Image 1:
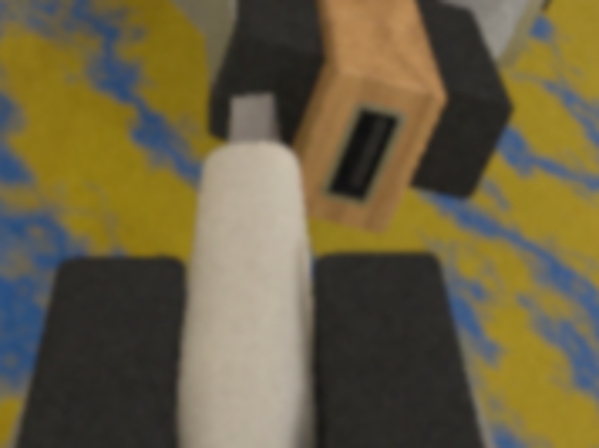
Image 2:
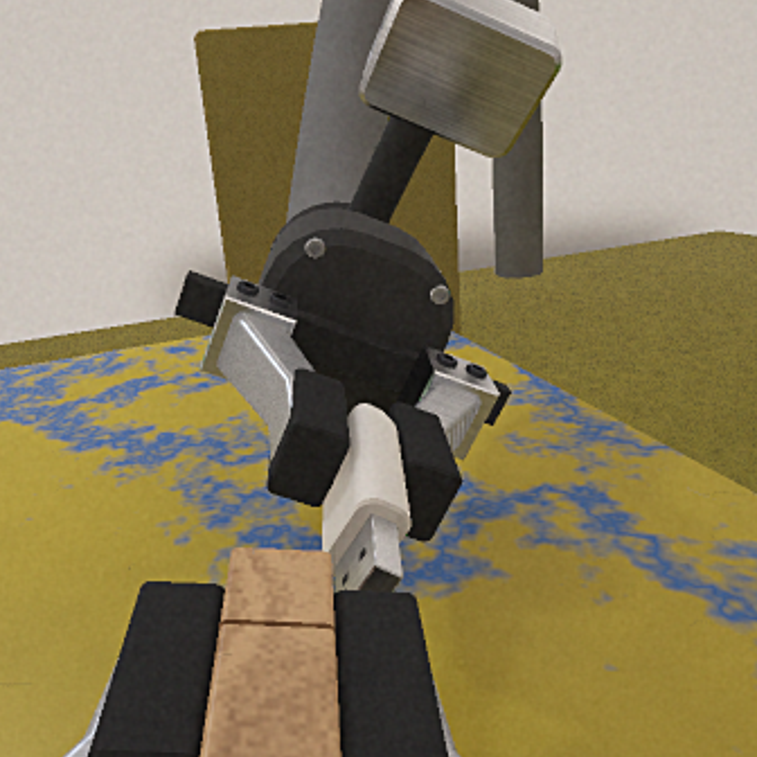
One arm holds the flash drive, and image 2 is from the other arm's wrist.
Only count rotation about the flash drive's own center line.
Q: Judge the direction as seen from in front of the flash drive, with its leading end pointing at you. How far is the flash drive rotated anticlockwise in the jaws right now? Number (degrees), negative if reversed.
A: -6.2
